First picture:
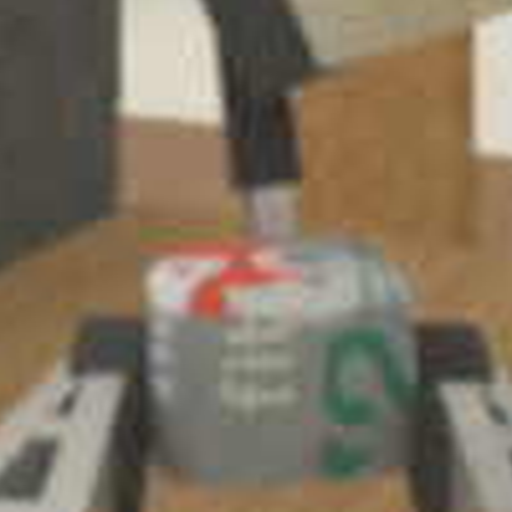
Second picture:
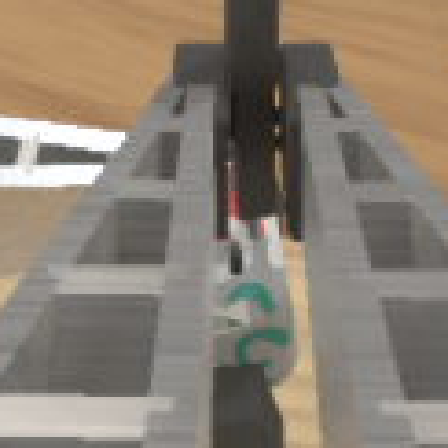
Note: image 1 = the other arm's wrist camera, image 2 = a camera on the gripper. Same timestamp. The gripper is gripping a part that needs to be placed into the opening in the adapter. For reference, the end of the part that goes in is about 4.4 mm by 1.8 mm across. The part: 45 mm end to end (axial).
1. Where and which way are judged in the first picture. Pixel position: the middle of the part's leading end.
(272, 239)
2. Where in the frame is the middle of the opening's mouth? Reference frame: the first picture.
(315, 252)
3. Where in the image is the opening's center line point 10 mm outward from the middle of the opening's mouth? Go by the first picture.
(314, 143)
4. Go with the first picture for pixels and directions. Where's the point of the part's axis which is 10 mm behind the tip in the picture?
(259, 132)
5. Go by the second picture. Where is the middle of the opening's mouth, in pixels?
(235, 258)
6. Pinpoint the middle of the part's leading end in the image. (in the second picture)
(252, 226)
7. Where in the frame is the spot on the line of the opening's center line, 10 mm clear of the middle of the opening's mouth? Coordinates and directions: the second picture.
(224, 207)
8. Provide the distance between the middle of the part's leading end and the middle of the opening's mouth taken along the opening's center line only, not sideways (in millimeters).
0.6 mm
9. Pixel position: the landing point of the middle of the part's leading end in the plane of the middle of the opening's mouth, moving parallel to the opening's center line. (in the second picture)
(253, 229)
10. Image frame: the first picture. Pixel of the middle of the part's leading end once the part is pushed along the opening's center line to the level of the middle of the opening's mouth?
(272, 245)
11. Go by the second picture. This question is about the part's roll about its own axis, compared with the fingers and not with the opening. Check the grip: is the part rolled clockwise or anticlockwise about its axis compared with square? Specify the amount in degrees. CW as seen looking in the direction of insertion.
anticlockwise, 8°
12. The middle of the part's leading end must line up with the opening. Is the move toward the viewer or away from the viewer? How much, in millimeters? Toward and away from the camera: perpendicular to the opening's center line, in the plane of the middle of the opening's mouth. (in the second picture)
toward, 3.3 mm
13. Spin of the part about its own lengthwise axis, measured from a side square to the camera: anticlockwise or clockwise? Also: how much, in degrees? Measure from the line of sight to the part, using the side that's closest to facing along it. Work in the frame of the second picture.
anticlockwise, 10°
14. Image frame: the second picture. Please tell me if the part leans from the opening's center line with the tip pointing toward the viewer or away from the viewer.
toward
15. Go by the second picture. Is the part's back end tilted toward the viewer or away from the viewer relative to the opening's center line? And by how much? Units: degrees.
away, 5°
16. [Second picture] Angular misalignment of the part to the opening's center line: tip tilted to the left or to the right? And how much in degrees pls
left, 9°
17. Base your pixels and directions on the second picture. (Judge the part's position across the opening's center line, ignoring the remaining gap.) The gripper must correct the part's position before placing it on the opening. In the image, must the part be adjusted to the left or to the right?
To the left
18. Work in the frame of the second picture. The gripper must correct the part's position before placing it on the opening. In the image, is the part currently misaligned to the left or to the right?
To the right
